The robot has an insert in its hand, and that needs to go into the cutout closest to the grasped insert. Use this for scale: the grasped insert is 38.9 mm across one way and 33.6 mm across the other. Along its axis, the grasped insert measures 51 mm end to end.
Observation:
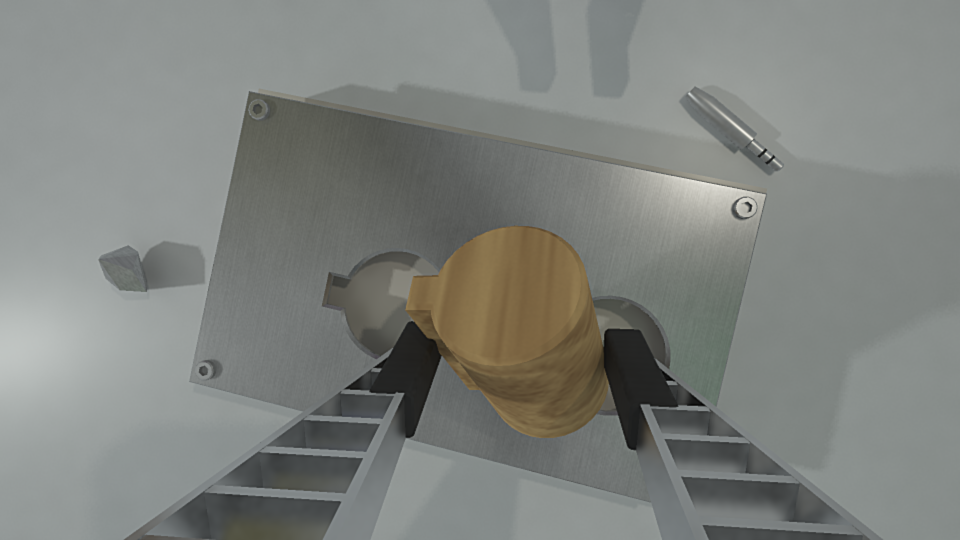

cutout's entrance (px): [608, 355]
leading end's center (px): [548, 379]
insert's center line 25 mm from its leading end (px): [529, 340]
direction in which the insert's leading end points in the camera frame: [0.28, 0.53, 0.80]
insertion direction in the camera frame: [0.11, -0.01, 0.99]
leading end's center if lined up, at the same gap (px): [615, 364]
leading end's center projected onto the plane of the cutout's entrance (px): [547, 369]
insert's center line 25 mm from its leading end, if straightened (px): [549, 400]

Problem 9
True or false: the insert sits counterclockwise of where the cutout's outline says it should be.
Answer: True.

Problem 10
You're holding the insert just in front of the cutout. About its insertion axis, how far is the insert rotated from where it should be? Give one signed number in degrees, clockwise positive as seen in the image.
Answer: -11°

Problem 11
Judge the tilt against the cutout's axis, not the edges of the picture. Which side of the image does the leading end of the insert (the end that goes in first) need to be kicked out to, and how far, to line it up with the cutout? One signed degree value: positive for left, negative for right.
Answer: 11°

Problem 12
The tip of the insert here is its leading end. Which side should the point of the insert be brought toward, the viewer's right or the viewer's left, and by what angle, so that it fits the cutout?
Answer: The viewer's left, 11°

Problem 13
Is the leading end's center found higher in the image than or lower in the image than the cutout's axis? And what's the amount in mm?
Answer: 4.6 mm lower

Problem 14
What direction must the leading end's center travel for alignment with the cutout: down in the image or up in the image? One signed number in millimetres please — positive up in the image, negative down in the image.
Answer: 4.6

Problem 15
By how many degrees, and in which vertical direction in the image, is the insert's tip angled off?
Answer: 32° down

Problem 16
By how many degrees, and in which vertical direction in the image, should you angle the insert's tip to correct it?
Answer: 32° up
